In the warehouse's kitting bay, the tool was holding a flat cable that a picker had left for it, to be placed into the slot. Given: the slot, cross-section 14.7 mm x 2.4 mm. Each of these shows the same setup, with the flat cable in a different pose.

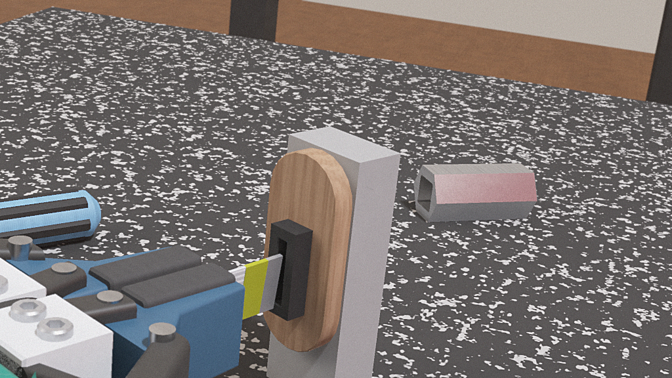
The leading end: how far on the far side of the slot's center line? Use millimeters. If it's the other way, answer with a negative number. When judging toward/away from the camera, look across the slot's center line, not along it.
1.3
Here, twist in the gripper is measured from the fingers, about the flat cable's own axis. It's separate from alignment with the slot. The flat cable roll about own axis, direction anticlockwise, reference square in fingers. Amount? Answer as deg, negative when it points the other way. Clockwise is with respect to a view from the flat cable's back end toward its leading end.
-8
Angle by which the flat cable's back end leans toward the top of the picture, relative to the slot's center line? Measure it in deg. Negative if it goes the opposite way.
-1
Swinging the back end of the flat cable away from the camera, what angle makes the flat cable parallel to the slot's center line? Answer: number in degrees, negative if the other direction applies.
-2
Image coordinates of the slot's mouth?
(279, 272)

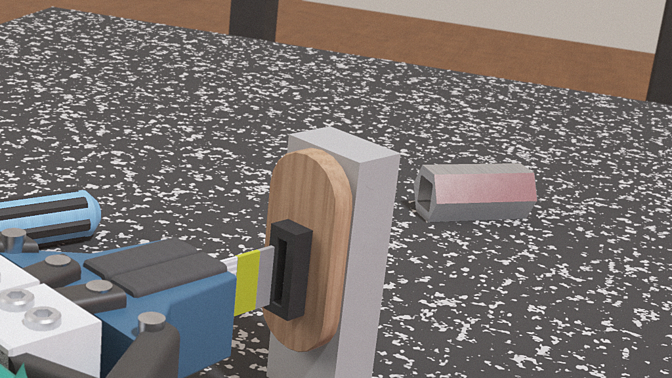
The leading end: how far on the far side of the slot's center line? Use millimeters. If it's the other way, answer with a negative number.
0.0
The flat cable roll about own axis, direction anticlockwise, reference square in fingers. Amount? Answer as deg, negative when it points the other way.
0
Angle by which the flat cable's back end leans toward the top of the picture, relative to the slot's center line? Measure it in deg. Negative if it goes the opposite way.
0
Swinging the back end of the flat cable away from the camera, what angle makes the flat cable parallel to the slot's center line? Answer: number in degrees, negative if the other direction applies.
0
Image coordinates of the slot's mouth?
(279, 272)

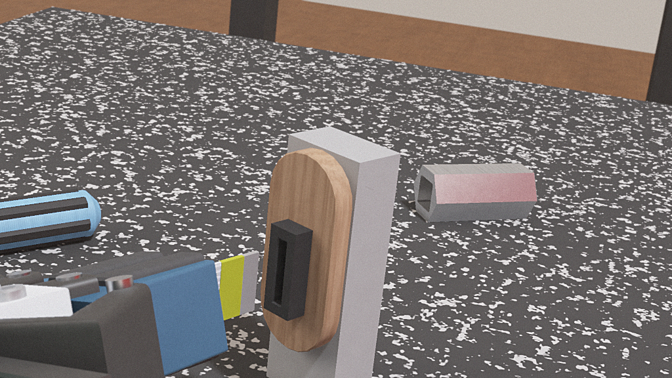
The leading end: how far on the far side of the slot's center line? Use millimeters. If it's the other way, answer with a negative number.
-0.2
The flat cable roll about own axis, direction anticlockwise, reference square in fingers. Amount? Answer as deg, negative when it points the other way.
-19
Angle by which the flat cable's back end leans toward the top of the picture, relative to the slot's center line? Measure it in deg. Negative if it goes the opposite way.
0
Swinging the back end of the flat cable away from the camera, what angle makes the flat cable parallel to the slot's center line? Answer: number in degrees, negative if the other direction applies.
0
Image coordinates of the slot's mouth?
(279, 272)

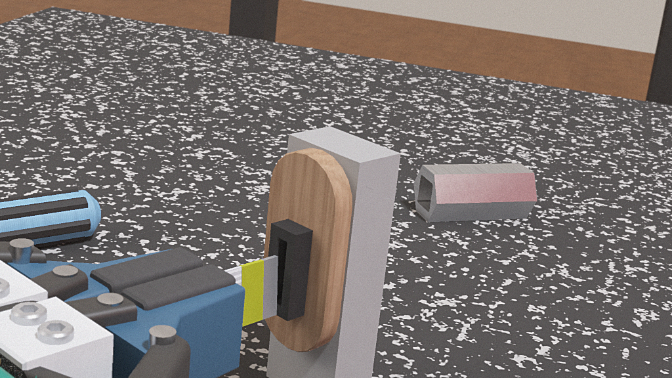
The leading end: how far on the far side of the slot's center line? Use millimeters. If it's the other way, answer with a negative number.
2.2
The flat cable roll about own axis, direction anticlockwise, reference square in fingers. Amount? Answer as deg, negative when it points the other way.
5
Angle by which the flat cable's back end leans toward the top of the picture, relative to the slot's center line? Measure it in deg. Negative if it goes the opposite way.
0
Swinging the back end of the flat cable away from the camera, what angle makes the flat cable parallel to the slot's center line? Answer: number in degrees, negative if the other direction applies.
0
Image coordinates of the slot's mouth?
(279, 272)
